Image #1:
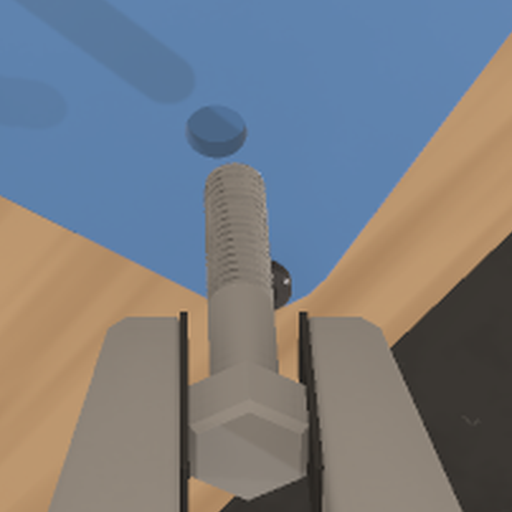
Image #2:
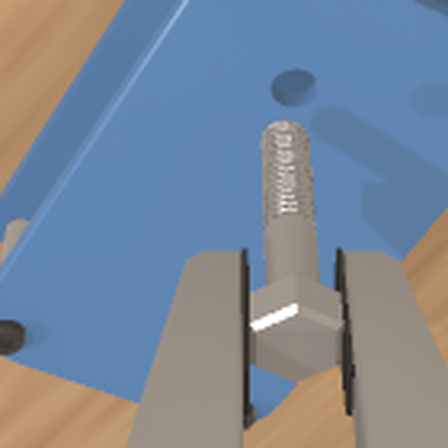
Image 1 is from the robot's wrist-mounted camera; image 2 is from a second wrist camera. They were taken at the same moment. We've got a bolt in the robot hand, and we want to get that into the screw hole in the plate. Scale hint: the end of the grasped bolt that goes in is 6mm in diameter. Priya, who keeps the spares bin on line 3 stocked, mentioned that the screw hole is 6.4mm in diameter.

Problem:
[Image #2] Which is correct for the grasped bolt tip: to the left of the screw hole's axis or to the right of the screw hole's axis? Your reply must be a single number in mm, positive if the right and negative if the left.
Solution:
-2.0
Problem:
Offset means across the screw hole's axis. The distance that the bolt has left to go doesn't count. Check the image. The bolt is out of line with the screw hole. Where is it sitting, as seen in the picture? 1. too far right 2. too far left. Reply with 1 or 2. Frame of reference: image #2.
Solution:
2
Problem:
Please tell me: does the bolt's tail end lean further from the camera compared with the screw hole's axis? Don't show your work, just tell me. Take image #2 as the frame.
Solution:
no
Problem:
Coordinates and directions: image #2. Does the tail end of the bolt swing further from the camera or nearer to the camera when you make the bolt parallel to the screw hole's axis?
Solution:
further
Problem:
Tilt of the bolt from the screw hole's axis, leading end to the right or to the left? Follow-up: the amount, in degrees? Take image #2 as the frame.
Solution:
right, 2°
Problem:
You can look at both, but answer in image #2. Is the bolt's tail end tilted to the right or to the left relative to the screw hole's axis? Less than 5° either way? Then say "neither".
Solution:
neither
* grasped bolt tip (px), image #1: (234,185)
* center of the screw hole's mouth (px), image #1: (215,131)
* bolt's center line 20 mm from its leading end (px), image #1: (242,344)
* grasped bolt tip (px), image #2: (285,138)
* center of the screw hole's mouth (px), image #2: (294,88)
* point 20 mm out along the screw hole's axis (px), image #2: (309,205)
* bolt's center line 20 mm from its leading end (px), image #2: (291,261)
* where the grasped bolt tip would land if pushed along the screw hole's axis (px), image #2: (279,89)
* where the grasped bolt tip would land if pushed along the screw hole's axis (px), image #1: (235,131)
